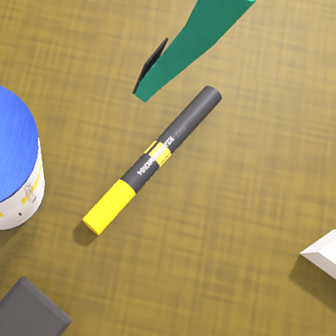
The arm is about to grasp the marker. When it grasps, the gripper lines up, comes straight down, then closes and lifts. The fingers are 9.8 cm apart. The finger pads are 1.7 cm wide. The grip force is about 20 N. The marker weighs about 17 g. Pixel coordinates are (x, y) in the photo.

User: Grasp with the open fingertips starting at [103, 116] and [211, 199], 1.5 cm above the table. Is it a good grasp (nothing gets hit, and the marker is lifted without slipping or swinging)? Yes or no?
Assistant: No
